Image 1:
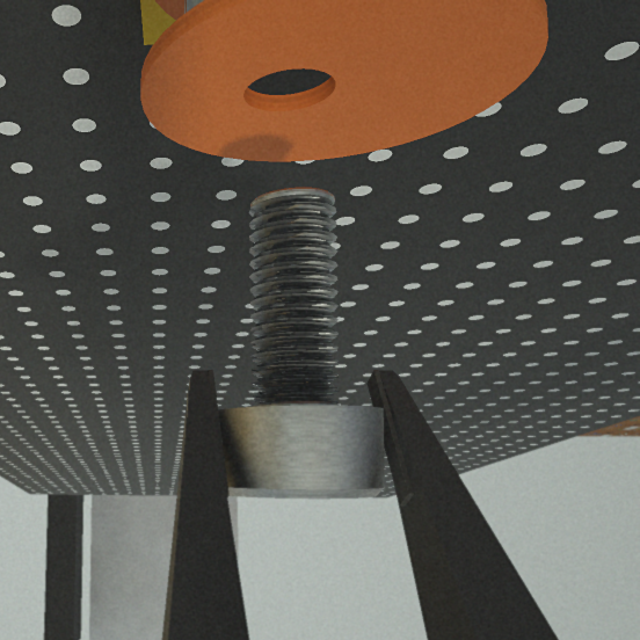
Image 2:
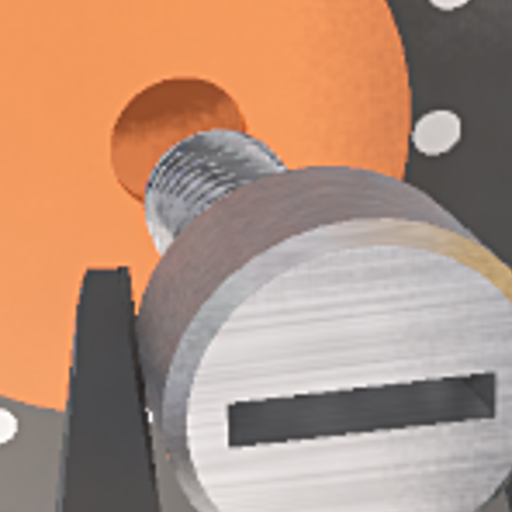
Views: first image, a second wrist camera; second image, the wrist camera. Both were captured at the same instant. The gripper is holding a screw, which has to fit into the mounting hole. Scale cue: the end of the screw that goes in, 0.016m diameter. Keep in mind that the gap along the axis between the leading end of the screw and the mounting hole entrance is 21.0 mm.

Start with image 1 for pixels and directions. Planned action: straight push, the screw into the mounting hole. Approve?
Yes. It's lined up and straight, so push it straight in.
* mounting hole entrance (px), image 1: (289, 91)
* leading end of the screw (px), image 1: (291, 200)
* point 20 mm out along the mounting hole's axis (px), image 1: (290, 195)
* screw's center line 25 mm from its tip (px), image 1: (293, 332)
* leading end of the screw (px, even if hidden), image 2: (213, 195)
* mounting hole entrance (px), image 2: (178, 145)
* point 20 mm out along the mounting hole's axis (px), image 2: (213, 194)
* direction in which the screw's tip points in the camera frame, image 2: [0.00, -0.40, 0.92]
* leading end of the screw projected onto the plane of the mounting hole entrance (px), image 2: (176, 143)
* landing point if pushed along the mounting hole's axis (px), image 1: (290, 91)
